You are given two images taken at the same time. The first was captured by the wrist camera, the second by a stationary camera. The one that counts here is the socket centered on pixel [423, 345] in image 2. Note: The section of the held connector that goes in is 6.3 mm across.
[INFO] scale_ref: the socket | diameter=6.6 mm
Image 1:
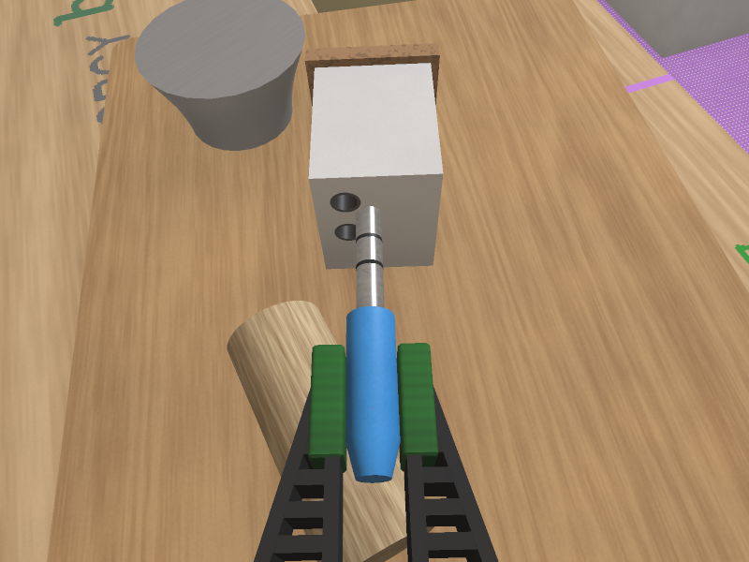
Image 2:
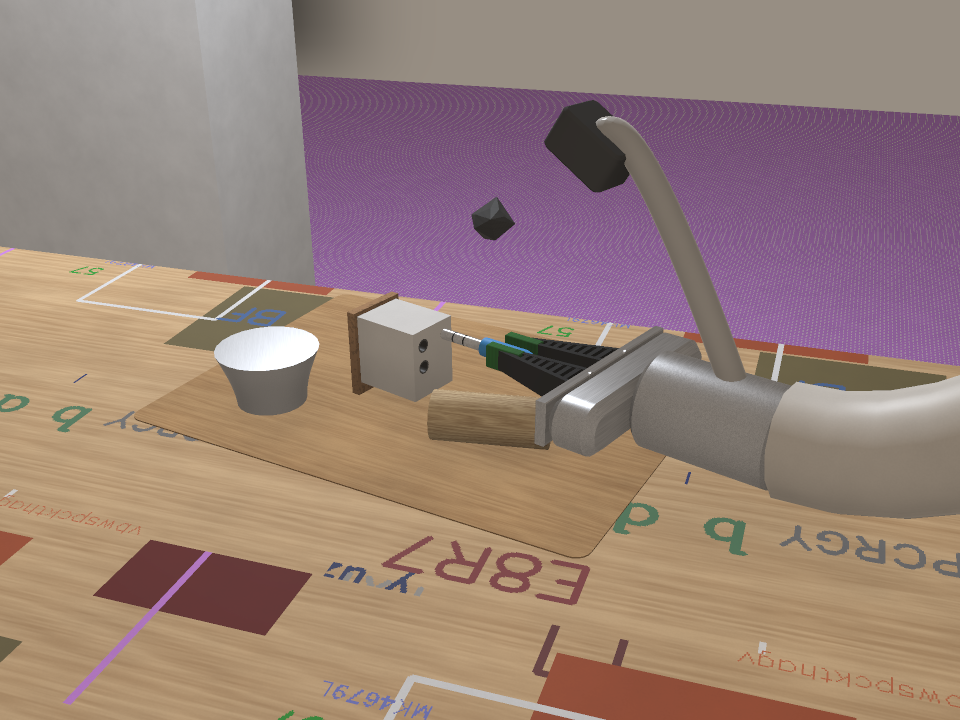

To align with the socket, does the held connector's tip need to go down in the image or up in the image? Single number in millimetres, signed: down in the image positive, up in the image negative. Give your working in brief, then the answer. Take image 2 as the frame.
Leading end at [442, 333], socket at [423, 345]
Gap along the axis ≈ 9.7 mm
Pushed straight in, it lands at [430, 329]
Its miss has a component of 17.8 px up in the image
Scale that way ≈ 1.73 px/mm
Offset = 17.8 / 1.73 = 10.3 mm
Answer: 10.3
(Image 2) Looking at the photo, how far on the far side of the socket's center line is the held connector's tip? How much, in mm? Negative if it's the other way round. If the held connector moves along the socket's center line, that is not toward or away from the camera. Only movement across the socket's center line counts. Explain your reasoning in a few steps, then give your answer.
Image 2: leading end at [442, 333], socket at [423, 345]
Image 1: leading end at [368, 211], socket at [345, 202]
Let g be the gap along the axis, d the offset away from image 2's camera, and s the offset downward in image 2
s ≈ -10.3 mm
In image 2 it looks 8.5 mm out along the axis: 0.8 g + 0.6 d + 0.01 s = 8.5
In image 1 it looks 5.8 mm across the axis (right is positive): 0.89 d - 0.45 s = 5.8
Solving: g = 9.8 mm, d = 1.3 mm
Answer: 1.3
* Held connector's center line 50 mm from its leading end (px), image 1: [372, 405]
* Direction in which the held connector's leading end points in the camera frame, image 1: [-0.02, -0.85, 0.52]
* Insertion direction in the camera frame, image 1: [-0.02, -0.85, 0.52]
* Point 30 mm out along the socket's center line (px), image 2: [463, 359]
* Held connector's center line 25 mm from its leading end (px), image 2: [477, 344]
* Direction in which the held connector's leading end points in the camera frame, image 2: [-0.79, -0.26, 0.55]
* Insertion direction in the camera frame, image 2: [-0.79, -0.26, 0.55]
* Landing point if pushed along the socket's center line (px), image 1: [367, 181]
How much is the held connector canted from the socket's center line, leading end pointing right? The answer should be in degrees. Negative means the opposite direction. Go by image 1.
0
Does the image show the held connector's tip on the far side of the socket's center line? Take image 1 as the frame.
No
